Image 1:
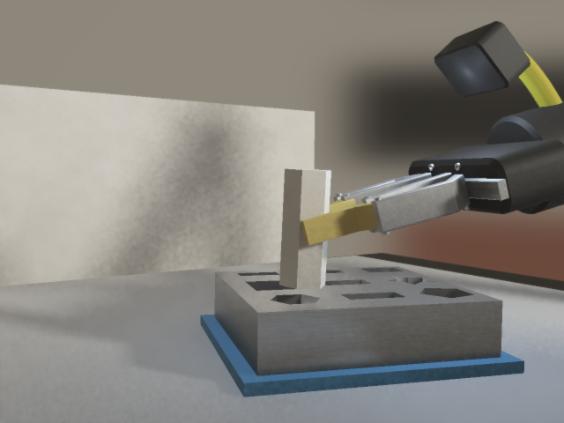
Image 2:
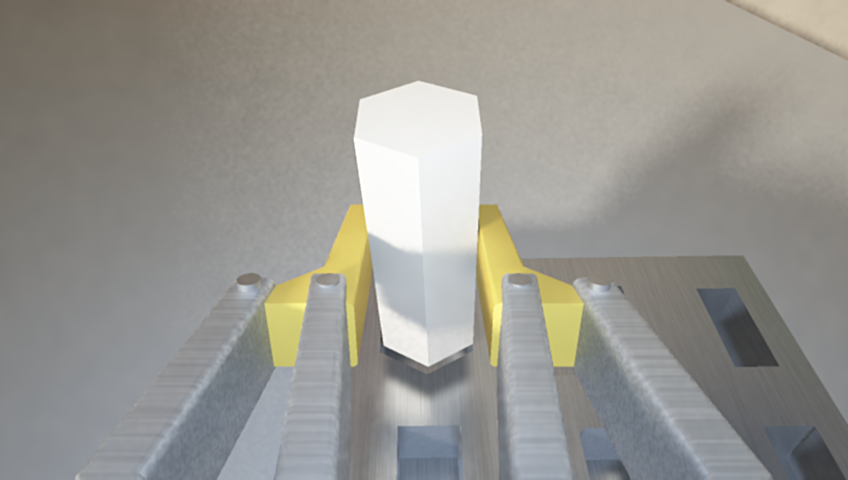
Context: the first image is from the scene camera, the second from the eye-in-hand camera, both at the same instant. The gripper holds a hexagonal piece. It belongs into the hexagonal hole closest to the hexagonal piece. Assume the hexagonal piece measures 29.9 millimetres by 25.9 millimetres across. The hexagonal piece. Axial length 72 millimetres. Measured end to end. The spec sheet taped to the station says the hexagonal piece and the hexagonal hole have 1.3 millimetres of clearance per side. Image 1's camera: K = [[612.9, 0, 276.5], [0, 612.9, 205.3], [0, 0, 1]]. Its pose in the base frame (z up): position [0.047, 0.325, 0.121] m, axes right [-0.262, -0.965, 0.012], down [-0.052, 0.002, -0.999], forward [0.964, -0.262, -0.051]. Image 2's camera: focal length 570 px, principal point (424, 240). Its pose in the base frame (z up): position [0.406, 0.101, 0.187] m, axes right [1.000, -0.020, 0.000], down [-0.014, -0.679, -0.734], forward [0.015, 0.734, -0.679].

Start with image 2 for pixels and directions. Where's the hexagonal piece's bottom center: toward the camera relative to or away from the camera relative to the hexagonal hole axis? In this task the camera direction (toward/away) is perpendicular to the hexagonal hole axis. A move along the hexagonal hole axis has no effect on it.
Toward
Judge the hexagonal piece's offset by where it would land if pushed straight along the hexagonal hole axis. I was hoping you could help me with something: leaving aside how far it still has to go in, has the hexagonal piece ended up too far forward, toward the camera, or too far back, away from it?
forward
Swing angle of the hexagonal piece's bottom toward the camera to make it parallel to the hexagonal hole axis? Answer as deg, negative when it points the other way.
1
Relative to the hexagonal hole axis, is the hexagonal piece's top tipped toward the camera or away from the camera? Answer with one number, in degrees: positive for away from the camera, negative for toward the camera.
-1
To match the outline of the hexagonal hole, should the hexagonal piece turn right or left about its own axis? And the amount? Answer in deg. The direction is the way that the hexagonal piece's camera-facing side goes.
Right, 1 degree
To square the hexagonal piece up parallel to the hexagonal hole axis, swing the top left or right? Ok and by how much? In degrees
Right, 2 degrees
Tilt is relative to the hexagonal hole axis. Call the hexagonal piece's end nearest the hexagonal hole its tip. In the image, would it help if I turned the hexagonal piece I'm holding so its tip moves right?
No
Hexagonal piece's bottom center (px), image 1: (302, 284)
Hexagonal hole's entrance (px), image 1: (295, 299)
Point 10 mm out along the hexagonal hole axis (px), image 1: (295, 283)
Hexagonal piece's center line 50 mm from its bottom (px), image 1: (306, 204)
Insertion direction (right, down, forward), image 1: [-0.01, 1.00, 0.05]
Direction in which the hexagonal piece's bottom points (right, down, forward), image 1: [-0.04, 1.00, 0.08]
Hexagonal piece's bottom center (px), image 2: (428, 323)
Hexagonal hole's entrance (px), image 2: (426, 330)
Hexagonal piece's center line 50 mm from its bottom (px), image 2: (421, 195)
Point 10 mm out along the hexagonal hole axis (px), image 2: (426, 309)
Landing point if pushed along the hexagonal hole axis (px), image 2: (428, 341)
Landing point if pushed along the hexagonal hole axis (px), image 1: (302, 298)
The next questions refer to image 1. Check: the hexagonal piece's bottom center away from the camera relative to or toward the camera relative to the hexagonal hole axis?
Away
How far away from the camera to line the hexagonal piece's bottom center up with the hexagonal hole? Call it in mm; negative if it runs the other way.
-2
